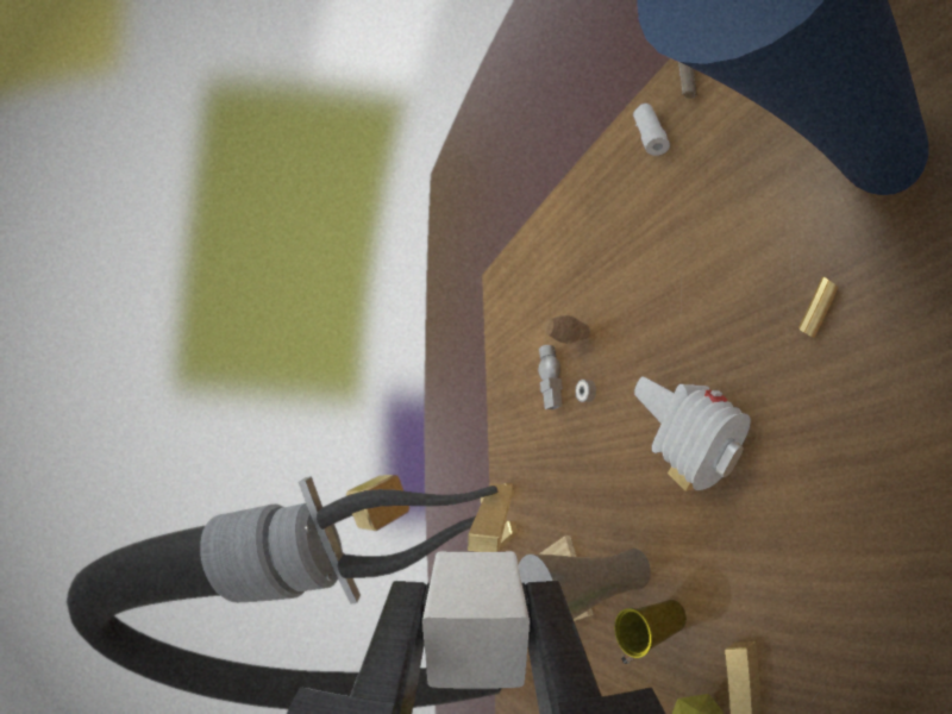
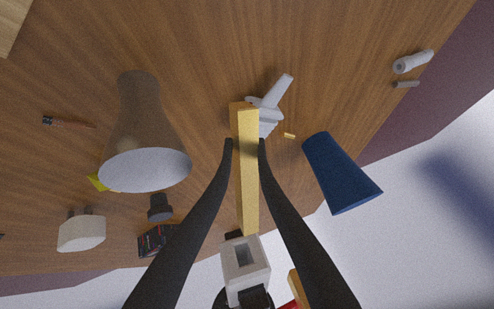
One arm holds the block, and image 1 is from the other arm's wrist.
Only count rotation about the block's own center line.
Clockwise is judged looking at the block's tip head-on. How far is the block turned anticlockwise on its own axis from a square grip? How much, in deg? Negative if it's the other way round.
-20
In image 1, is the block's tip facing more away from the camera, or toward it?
Toward
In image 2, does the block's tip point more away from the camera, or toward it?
Away
